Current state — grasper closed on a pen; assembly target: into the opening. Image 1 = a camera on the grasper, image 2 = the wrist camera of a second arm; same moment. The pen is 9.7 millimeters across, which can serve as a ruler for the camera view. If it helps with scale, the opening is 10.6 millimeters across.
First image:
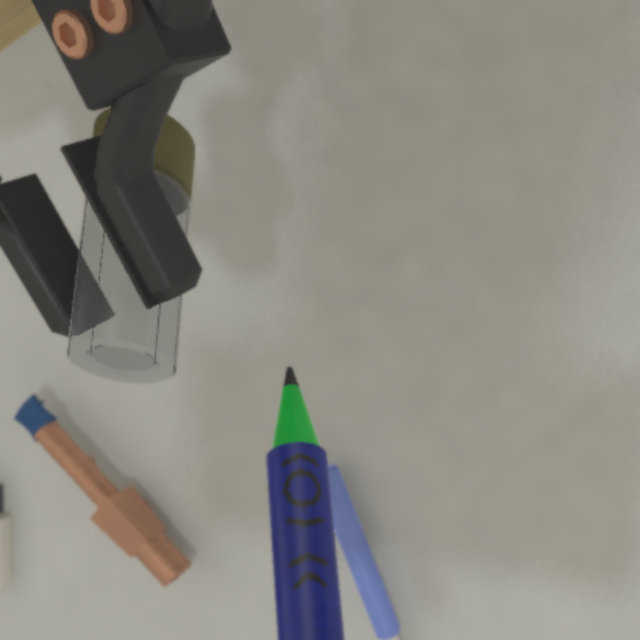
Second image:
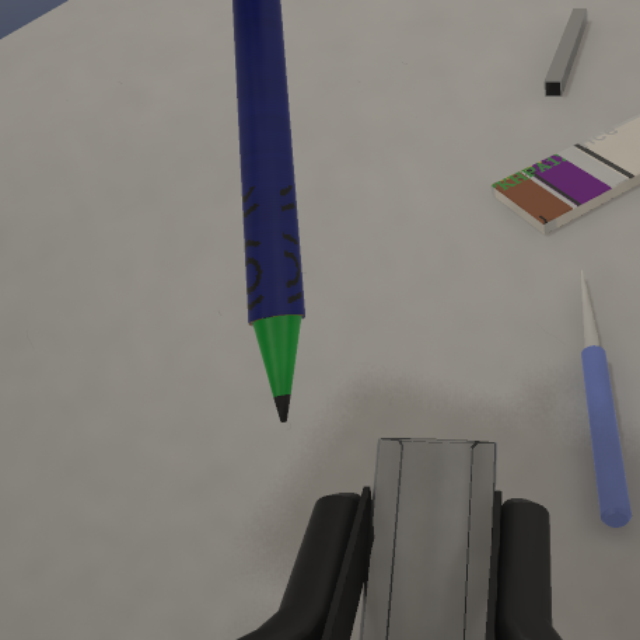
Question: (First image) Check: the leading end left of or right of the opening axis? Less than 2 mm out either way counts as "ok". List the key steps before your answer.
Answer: Leading end at [289, 368], opening at [122, 362]
Gap along the axis ≈ 2.5 mm
Pushed straight in, it lands at [290, 354]
Its miss has a component of 166.7 px right
Scale that way ≈ 6.11 px/mm
Offset = 166.7 / 6.11 = 27.3 mm
Final answer: right
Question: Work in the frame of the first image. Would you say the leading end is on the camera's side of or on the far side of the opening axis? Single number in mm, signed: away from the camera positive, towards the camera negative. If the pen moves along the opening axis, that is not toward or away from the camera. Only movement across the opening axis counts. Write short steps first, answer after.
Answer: The first image: leading end at [289, 368], opening at [122, 362]
The second image: leading end at [283, 422], opening at [437, 441]
Let g be the gap along the axis, d the offset away from the first image's camera, and s the offset to the right in the first image
s ≈ 27.3 mm
In the first image it looks -3.6 mm out along the axis: 0.92 g + 0.39 d - 0.04 s = -3.6
In the second image it looks -25.8 mm across the axis (right is positive): 0.82 d - 0.58 s = -25.8
Solving: g = 2.4 mm, d = -12.2 mm
Final answer: -12.2
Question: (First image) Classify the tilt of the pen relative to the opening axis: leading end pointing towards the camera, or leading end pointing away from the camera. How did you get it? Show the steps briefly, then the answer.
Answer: If it were straight, the pen would be seen about 66° from end-on
It's seen about 56° from end-on
Its tail end leans 66 - 56 = 10° towards the camera, so its leading end points away from the camera
Final answer: away
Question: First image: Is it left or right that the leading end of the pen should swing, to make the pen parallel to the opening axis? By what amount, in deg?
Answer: right, 5°
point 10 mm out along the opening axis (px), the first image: [117, 416]
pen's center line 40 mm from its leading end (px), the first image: [307, 594]
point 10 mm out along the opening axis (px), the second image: [442, 370]
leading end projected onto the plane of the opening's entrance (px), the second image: [281, 438]
